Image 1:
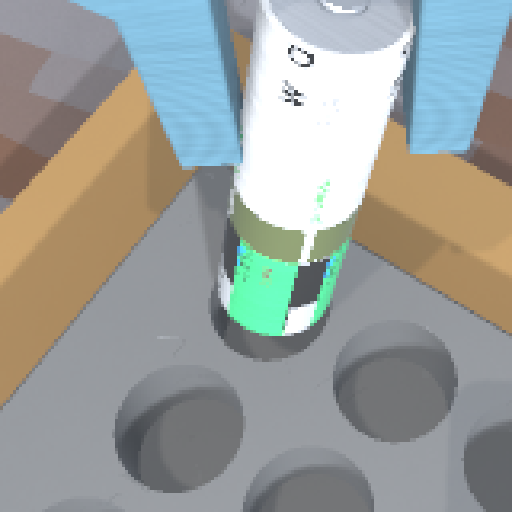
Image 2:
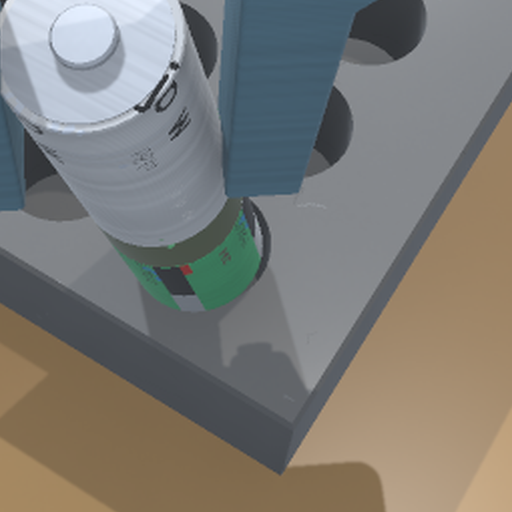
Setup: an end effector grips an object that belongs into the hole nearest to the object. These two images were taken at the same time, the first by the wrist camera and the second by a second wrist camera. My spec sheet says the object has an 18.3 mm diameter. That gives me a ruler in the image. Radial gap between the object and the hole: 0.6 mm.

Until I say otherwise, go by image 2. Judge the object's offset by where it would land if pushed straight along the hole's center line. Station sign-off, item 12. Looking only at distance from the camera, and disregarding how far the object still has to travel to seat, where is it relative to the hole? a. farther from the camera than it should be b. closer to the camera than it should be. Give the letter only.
b
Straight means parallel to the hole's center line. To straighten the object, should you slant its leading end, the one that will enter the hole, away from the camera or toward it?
toward
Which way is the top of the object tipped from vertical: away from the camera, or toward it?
toward
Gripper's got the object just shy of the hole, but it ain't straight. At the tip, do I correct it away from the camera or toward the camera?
Toward
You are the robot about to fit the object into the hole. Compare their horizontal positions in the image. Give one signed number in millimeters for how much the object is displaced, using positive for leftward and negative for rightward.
+0.6 mm
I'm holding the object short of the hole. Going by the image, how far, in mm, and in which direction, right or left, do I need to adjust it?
0.6 mm, right
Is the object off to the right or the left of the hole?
It's off to the left.
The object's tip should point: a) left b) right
a
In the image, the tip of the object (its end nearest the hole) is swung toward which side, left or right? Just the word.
right
